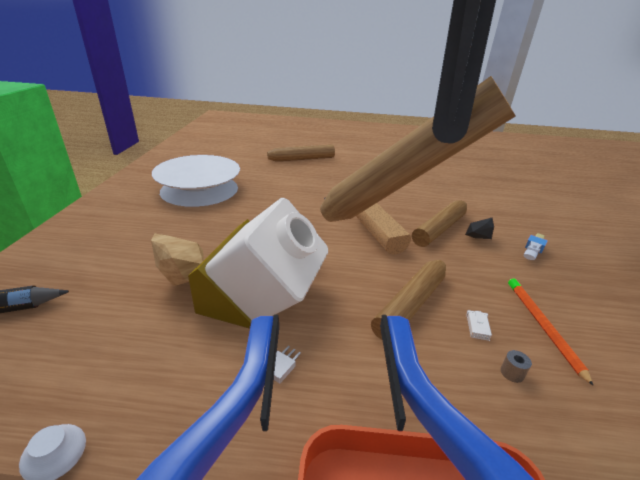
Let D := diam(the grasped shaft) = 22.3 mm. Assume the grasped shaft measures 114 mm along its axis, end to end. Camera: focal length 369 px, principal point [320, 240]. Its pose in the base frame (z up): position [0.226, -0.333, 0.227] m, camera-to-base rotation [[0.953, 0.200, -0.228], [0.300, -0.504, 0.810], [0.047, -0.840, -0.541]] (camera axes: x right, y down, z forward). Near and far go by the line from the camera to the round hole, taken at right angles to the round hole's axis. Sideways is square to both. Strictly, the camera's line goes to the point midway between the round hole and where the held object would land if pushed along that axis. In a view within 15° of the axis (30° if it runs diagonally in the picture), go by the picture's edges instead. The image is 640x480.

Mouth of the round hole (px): [302, 232]
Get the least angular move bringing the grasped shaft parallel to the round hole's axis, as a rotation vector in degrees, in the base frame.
[0, 0, 0]
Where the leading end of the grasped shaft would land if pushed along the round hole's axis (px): [274, 248]
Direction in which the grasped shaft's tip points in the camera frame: [-0.72, 0.44, 0.54]
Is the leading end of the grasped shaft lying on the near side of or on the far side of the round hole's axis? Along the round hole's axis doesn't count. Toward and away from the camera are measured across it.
Near side
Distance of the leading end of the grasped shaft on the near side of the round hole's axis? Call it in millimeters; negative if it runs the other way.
+40.5
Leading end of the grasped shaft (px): [326, 213]
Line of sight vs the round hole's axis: 56°
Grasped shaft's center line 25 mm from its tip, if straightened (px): [357, 193]
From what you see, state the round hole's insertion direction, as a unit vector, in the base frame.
[-0.72, 0.00, -0.70]
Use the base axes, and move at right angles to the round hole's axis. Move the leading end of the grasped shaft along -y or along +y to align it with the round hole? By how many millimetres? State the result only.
39.1 mm +y
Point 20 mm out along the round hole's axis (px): [320, 220]
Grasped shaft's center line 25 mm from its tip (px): [357, 193]
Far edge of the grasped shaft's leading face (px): [330, 210]
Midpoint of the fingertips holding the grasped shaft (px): [449, 137]
